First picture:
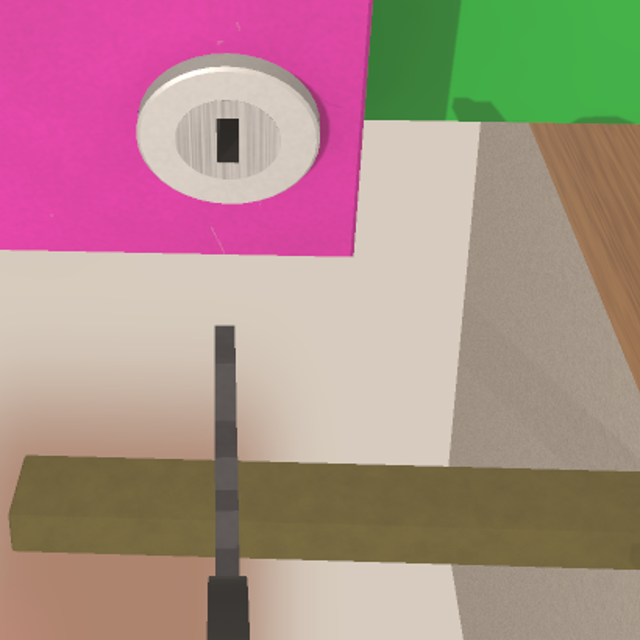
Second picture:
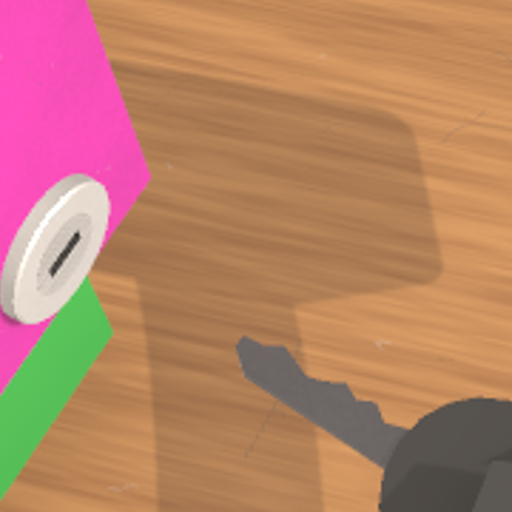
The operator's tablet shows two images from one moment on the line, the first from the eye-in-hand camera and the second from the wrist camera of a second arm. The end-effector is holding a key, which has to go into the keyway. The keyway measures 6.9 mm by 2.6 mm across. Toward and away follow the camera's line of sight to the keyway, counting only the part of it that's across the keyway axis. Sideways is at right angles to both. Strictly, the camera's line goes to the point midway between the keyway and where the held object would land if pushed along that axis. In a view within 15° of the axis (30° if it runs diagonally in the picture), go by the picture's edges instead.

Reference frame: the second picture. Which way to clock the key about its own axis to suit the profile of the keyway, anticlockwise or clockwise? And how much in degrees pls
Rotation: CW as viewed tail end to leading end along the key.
0.6 degrees anticlockwise

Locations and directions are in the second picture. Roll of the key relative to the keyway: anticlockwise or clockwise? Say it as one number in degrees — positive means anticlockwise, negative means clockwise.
-0.6

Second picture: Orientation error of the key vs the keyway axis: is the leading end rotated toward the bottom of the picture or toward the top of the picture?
Up

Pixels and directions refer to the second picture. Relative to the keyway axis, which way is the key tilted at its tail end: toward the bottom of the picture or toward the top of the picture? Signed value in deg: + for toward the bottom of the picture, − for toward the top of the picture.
5.2

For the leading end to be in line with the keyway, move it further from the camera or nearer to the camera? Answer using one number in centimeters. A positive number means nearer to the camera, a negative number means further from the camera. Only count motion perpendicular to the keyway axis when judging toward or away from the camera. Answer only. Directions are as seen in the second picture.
0.10

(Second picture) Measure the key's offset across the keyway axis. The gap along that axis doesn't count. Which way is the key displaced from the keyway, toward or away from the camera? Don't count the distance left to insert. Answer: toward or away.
away
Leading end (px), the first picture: (224, 330)
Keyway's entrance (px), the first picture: (227, 140)
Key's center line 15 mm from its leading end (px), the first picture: (226, 475)
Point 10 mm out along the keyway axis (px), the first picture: (224, 202)
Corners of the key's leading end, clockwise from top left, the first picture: (214, 325), (234, 325), (234, 336), (214, 336)
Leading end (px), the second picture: (240, 343)
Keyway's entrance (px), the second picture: (64, 253)
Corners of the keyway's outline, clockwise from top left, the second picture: (77, 229), (81, 237), (52, 278), (48, 270)
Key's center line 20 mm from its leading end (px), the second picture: (364, 425)
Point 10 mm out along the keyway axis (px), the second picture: (124, 285)
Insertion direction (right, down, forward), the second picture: [-0.87, -0.36, 0.34]
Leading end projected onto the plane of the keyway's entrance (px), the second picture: (68, 253)
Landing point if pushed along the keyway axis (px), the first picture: (235, 137)
